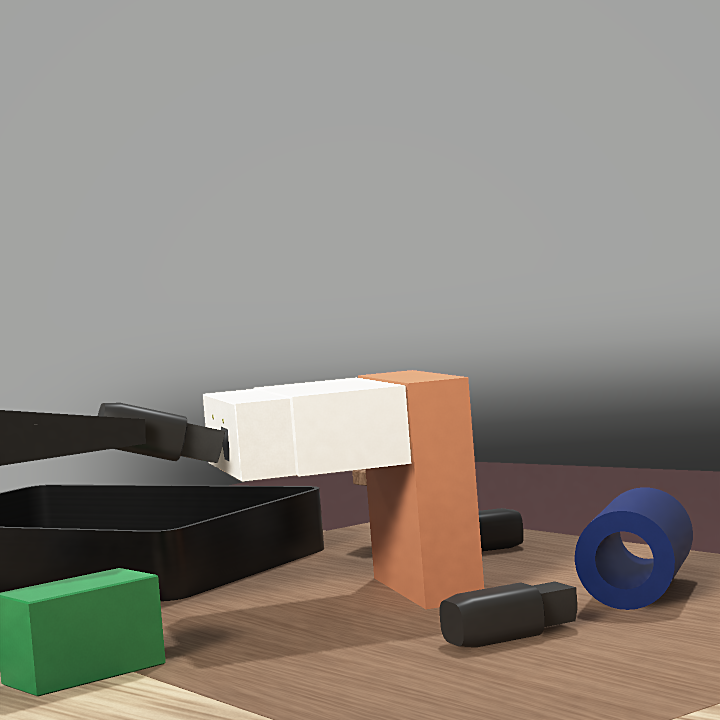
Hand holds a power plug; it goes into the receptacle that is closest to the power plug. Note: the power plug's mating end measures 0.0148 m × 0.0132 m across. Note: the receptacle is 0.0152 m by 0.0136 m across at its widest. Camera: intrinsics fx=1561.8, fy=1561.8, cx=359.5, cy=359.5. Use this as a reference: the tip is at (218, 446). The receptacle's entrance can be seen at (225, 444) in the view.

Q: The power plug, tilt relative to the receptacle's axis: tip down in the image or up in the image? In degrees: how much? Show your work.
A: Tip at (218, 446)
20 mm back along its center line: (170, 437)
If it were straight, that would be at (169, 452)
The difference has a component of 14.9 px up in the image
At about 2.48 px/mm, that's 14.9 / 2.48 = 6.0 mm
Its back end leans asin(6.0 / 20) = 17° that way, so its tip points down in the image
So: Down, 17°
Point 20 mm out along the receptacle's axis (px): (177, 449)
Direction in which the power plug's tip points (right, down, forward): [0.93, 0.21, 0.28]
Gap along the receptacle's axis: 3.7 mm
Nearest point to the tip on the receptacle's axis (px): (216, 445)
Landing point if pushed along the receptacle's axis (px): (227, 445)
